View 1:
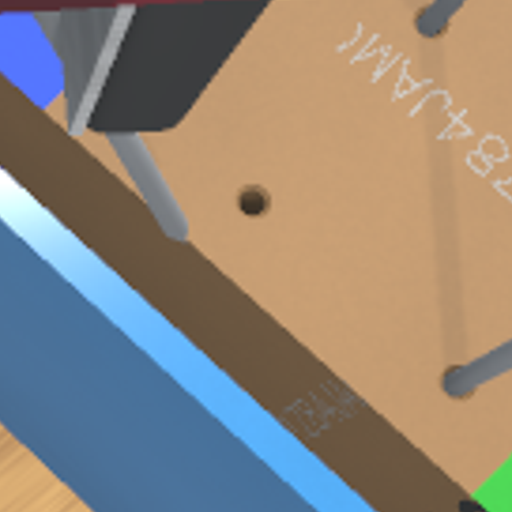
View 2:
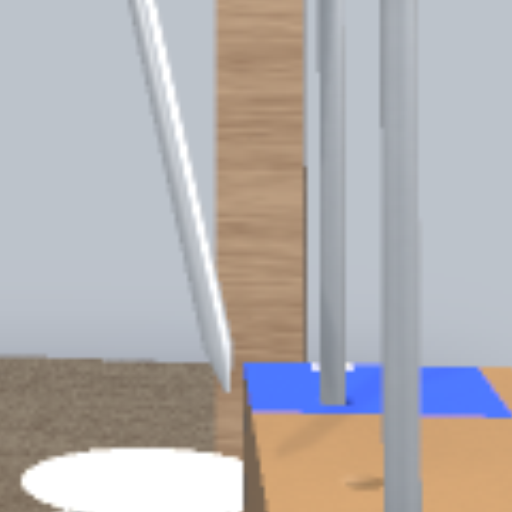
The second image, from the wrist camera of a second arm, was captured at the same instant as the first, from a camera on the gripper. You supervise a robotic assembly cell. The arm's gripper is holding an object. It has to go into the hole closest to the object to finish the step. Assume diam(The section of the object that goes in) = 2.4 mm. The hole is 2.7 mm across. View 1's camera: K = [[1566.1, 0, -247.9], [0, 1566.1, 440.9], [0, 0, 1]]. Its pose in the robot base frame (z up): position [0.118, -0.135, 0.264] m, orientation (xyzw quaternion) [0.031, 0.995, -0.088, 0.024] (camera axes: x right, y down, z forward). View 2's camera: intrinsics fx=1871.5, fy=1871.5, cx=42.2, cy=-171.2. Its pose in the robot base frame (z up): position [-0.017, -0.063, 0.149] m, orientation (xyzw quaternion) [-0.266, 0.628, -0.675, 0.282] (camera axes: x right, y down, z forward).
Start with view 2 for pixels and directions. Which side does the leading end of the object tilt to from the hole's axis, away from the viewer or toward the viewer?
Toward
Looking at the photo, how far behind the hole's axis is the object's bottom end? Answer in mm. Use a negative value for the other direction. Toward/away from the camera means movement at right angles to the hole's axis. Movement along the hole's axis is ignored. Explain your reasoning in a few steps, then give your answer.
View 2: leading end at (228, 392), hole at (361, 481)
View 1: leading end at (184, 240), hole at (253, 201)
Let g be the gap along the axis, d the offset away from view 2's camera, and s the offset to the right in view 2
s ≈ -10.4 mm
In view 2 it looks 6.2 mm out along the axis: 0.97 g + 0.26 d + 0.01 s = 6.2
In view 1 it looks -2.8 mm across the axis (right is positive): -0.99 d + 0.16 s = -2.8
Solving: g = 6.2 mm, d = 1.1 mm
Final answer: 1.1
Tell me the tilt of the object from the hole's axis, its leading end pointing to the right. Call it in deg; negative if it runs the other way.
13
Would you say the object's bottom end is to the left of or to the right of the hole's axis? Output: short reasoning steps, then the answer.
Leading end at (228, 392), hole at (361, 481)
Gap along the axis ≈ 6.2 mm
Pushed straight in, it lands at (228, 472)
Its miss has a component of 133.8 px to the left
Scale that way ≈ 12.88 px/mm
Offset = 133.8 / 12.88 = 10.4 mm
Final answer: Left
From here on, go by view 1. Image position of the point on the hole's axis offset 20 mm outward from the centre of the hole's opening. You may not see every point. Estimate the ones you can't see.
(311, 128)
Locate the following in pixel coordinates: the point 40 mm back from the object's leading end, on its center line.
(70, 46)
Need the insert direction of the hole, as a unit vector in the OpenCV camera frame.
[0.05, 0.17, 0.98]
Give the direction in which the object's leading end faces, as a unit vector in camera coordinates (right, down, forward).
[0.45, 0.26, 0.85]
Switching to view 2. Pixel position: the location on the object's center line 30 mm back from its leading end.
(150, 41)
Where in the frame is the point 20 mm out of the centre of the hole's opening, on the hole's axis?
(360, 221)
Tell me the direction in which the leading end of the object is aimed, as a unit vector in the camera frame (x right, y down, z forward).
[0.18, 0.88, -0.44]
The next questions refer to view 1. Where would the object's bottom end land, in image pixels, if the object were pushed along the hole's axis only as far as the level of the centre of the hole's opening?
(171, 259)
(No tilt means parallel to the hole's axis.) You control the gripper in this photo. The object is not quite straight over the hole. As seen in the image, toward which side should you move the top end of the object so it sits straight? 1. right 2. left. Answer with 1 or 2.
1
